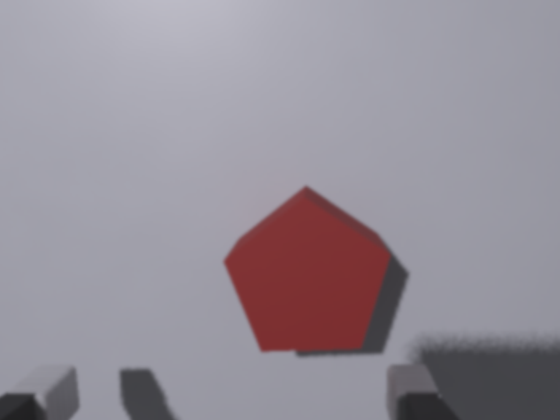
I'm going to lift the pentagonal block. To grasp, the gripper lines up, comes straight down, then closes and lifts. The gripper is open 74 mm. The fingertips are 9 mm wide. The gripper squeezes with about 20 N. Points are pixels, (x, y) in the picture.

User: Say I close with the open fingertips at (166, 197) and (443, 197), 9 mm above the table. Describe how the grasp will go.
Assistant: It slips out as the fingers close.
